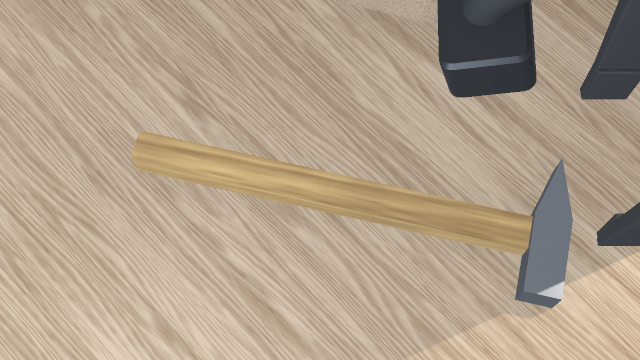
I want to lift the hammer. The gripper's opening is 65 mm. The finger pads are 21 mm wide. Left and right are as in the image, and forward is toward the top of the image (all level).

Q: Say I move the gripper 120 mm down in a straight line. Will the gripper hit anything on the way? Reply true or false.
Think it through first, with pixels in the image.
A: Path of the gripper's tip: (611, 164) to (546, 240)
Height above the table: 162 mm to 42 mm
Nothing is in the way.
Answer: false
